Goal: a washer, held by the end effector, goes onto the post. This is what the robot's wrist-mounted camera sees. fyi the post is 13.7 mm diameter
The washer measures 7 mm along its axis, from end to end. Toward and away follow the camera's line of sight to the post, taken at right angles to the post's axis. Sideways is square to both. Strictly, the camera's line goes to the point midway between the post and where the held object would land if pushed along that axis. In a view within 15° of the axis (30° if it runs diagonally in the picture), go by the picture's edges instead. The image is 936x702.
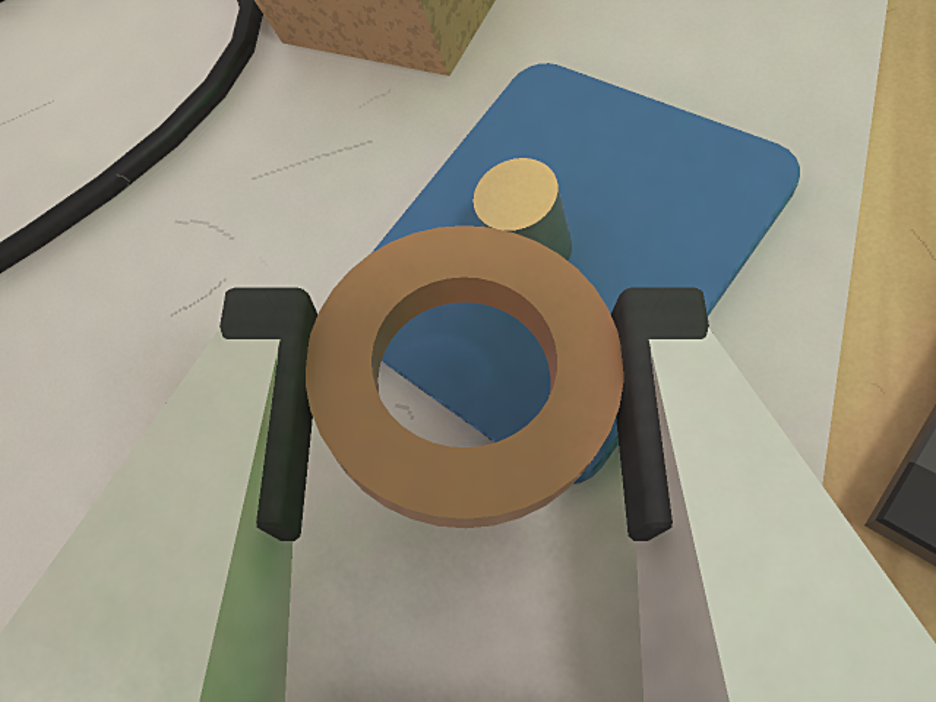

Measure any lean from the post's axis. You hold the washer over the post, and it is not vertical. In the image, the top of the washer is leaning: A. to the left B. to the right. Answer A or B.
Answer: B

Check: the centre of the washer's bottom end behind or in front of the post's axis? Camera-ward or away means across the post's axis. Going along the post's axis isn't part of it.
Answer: In front

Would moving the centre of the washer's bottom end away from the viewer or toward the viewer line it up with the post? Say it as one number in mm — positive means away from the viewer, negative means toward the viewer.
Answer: 29

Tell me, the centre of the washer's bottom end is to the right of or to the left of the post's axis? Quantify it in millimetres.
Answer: Left, 18 mm

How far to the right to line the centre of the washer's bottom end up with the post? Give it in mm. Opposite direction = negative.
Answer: 18
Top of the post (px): [514, 193]
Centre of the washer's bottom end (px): [464, 378]
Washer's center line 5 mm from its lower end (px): [464, 362]
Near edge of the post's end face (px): [532, 224]
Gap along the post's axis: 8 mm
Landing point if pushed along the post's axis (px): [480, 397]
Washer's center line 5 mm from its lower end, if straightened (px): [453, 364]
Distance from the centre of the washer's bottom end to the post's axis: 34 mm
